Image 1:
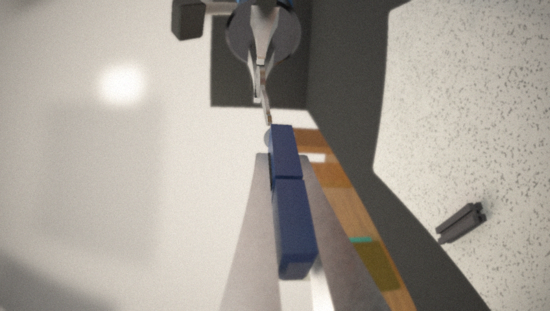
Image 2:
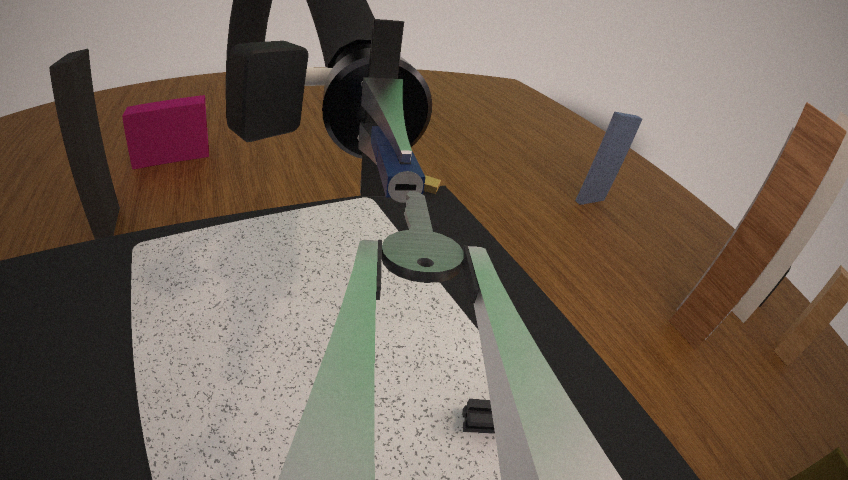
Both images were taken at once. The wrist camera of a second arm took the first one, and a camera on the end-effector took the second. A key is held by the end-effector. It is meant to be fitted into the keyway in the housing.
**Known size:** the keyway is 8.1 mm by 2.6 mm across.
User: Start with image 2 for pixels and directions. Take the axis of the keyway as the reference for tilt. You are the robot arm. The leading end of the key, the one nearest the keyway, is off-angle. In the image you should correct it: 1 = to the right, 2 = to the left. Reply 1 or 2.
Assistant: 2
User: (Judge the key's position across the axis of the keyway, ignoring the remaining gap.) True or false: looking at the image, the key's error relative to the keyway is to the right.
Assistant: True
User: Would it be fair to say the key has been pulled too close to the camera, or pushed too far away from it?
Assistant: pulled
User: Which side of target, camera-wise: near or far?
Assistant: Near.
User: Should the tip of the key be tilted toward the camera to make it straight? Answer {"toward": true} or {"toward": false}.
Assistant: {"toward": true}
